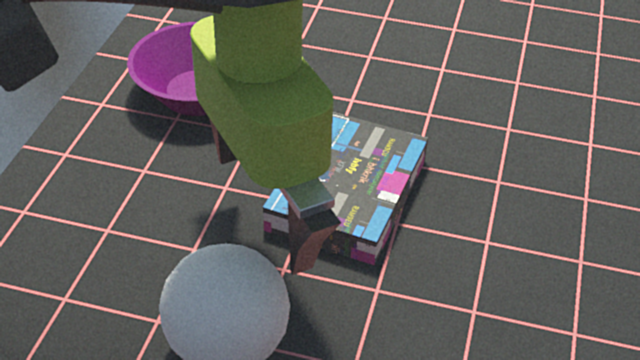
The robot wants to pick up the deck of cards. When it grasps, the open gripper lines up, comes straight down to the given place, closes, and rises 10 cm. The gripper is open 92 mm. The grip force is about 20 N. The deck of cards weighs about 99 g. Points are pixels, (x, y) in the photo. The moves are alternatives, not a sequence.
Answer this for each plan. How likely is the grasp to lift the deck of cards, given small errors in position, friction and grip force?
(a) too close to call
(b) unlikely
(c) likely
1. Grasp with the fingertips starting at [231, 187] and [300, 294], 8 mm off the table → b
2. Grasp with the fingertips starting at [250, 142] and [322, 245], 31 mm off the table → b
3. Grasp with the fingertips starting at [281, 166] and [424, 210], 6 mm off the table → c
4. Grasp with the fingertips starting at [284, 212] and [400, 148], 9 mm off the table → b
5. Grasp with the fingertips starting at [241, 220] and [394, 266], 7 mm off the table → a
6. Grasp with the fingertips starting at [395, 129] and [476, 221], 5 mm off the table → b
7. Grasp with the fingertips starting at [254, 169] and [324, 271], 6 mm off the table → b
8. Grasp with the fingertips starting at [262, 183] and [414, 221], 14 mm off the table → c
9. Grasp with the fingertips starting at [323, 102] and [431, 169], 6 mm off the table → b
